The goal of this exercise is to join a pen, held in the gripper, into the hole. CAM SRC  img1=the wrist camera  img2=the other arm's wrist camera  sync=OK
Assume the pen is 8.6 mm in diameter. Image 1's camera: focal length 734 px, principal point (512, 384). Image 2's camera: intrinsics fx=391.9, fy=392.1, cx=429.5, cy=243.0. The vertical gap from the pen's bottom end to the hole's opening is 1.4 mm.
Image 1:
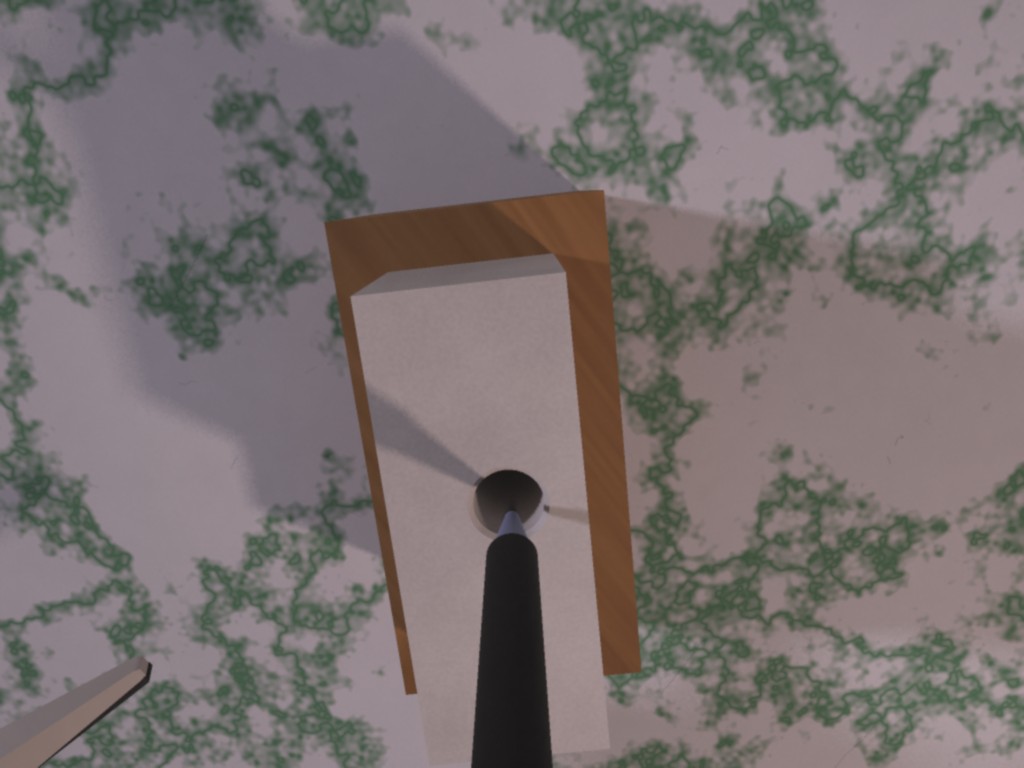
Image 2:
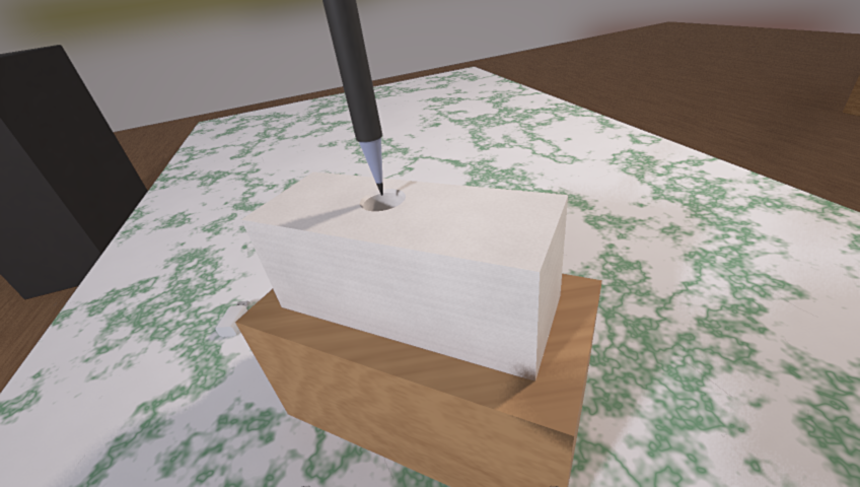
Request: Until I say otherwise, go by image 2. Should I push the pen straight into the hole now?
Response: Yes. It's lined up and straight, so slide it straight in.
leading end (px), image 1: (511, 506)
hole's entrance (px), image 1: (508, 505)
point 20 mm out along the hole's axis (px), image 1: (508, 554)
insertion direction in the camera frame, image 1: [0.00, -0.25, 0.97]
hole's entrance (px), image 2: (382, 199)
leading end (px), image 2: (382, 195)
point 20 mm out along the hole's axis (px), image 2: (370, 143)
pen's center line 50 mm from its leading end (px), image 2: (345, 29)
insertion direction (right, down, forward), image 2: [0.13, 0.82, 0.56]
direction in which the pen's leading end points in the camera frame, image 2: [0.13, 0.82, 0.56]
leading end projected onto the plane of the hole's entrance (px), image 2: (382, 198)
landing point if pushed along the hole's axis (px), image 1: (511, 503)
